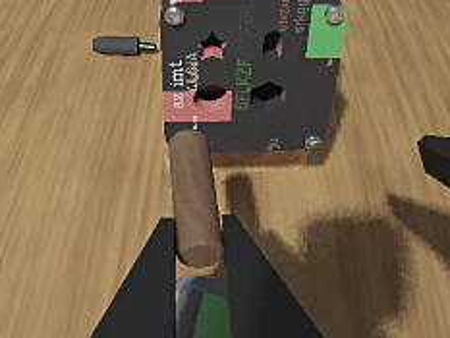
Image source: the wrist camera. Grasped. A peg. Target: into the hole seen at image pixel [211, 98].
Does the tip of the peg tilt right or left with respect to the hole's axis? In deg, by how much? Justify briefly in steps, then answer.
Tip at (188,142)
30 mm back along its center line: (195,210)
If it were straight, that would be at (189,212)
The difference has a component of 5.9 px right
At about 3.36 px/mm, that's 5.9 / 3.36 = 1.8 mm
Its back end leans asin(1.8 / 30) = 3° that way, so its tip points left
Answer: left, 3 deg
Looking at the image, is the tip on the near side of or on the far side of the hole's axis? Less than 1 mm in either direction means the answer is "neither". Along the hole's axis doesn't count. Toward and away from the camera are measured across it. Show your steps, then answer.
Tip at (188,142), hole at (211,98)
Gap along the axis ≈ 32.9 mm
Pushed straight in, it lands at (187,82)
Its miss has a component of 17.4 px to the near side
Scale that way ≈ 2.02 px/mm
Offset = 17.4 / 2.02 = 8.6 mm
Answer: near side
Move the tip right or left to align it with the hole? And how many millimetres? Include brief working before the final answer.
Tip at (188,142), hole at (211,98)
Gap along the axis ≈ 32.9 mm
Pushed straight in, it lands at (187,82)
Its miss has a component of 23.2 px left
Scale that way ≈ 2.6 px/mm
Offset = 23.2 / 2.6 = 8.9 mm
Answer: right, 8.9 mm
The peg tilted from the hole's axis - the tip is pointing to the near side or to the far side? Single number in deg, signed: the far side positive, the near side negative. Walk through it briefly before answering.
Tip at (188,142)
30 mm back along its center line: (195,210)
If it were straight, that would be at (189,212)
The difference has a component of 1.1 px to the near side
At about 2.08 px/mm, that's 1.1 / 2.08 = 0.5 mm
Its back end leans asin(0.5 / 30) = 1° that way, so its tip points to the far side
Answer: 1
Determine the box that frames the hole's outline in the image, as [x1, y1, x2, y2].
[193, 84, 228, 111]
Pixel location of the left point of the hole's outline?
(193,99)
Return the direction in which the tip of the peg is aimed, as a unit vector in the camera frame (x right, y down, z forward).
[-0.06, -0.57, 0.82]
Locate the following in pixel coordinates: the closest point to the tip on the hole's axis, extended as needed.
(215,159)
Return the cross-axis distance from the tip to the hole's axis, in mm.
12.4 mm
